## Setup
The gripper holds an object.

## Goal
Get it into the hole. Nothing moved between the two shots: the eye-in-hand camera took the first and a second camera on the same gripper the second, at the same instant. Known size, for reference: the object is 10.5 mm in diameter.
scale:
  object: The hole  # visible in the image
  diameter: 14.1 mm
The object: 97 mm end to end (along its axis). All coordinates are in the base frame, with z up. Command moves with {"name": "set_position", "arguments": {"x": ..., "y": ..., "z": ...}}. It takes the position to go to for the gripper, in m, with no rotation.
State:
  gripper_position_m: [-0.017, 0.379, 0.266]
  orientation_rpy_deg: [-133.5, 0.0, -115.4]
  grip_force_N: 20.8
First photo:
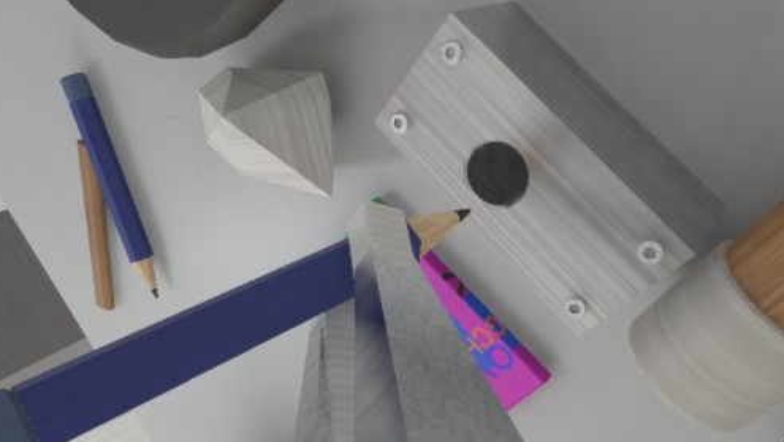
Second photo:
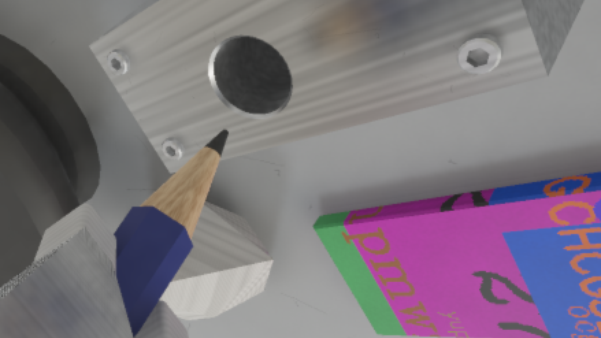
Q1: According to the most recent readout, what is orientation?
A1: [-133.5, 0.0, -115.4]

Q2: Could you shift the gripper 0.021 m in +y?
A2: {"name": "set_position", "arguments": {"x": -0.017, "y": 0.400, "z": 0.266}}

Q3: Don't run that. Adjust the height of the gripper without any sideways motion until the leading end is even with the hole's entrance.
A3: {"name": "set_position", "arguments": {"x": -0.017, "y": 0.379, "z": 0.252}}
